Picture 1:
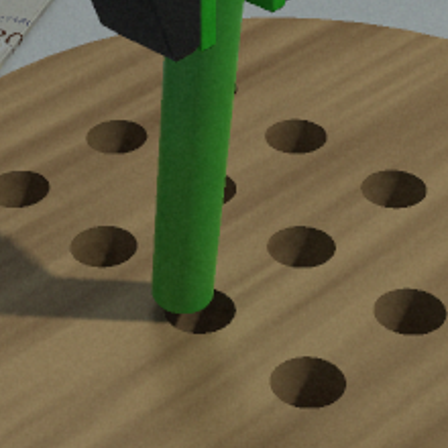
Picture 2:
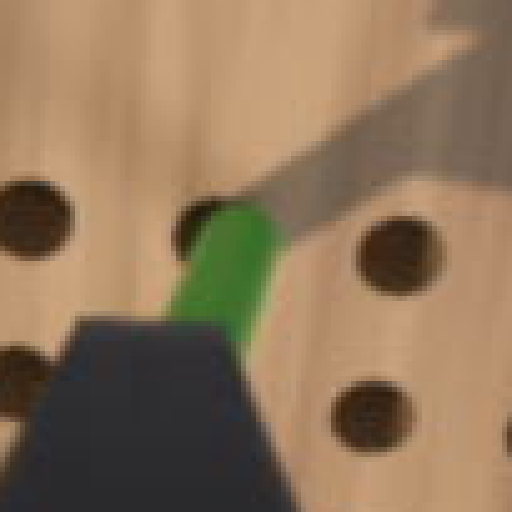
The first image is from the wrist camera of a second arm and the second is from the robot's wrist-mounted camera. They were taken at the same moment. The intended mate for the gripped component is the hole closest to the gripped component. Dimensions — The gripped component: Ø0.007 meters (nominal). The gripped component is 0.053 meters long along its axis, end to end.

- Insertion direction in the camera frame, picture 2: [0.00, -0.36, 0.93]
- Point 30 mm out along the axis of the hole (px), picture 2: [222, 412]
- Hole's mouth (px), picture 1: [199, 310]
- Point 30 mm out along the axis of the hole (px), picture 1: [197, 79]
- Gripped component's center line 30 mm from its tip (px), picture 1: [198, 85]
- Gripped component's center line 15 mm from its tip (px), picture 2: [215, 306]
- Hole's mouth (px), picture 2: [216, 238]

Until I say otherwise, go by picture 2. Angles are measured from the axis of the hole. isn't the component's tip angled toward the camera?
no

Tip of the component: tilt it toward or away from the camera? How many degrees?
Toward, 5°
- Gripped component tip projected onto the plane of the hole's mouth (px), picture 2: [239, 232]
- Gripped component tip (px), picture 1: [182, 290]
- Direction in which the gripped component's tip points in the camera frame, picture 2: [0.16, -0.28, 0.95]

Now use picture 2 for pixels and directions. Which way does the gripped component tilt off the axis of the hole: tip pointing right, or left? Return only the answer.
Right
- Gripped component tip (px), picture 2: [240, 242]

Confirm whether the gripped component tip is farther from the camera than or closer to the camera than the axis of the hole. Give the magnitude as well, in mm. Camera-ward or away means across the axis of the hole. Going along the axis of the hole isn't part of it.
0 mm
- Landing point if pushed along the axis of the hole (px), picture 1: [182, 305]
